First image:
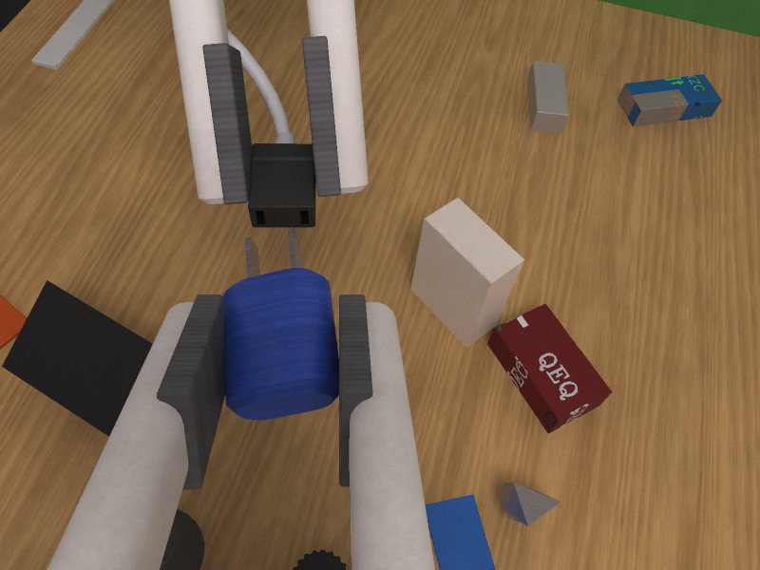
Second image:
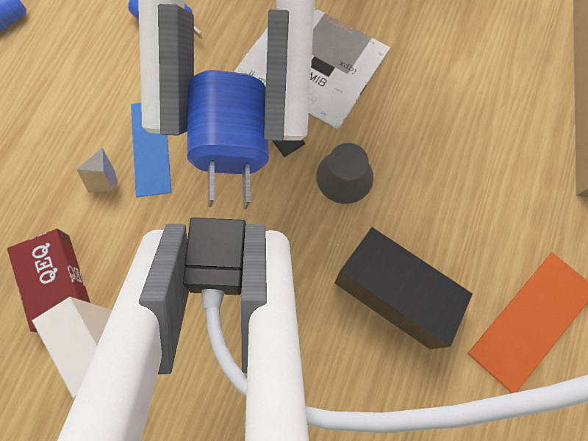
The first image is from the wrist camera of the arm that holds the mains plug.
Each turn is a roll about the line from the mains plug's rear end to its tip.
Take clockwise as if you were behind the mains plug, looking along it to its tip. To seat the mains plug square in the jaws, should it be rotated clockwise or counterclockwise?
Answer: clockwise
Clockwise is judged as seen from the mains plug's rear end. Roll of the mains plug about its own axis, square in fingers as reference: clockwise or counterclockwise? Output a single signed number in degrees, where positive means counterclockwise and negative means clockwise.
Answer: 16
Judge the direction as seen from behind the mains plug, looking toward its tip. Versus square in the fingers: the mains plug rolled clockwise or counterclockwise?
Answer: counterclockwise
